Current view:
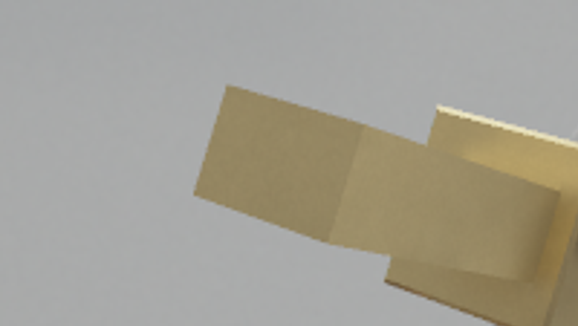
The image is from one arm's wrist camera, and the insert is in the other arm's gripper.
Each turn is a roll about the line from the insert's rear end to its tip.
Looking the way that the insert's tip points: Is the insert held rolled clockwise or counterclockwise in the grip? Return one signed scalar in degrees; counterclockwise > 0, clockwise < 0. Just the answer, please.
13
